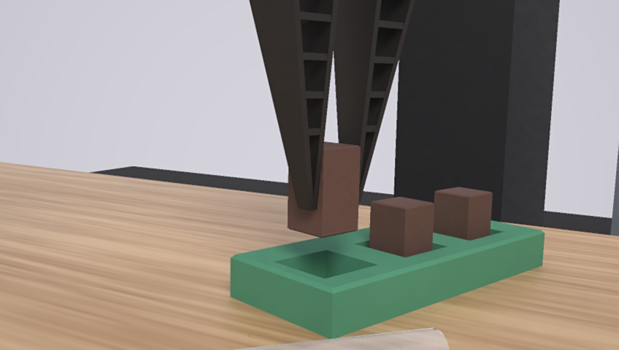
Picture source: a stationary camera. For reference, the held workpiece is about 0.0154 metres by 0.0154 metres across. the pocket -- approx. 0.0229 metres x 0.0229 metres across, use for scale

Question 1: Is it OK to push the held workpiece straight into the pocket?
Yes. It's lined up and straight, so slide it straight in.
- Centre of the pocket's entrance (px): (325, 263)
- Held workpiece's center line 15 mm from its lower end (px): (323, 182)
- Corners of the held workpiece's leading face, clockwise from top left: (289, 229), (323, 223), (355, 231), (321, 238)
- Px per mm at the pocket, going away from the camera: 0.9
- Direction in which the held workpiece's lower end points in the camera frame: [-0.02, 0.99, 0.15]
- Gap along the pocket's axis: 0.010 m
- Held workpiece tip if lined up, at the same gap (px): (326, 231)
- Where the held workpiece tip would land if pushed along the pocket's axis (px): (321, 262)
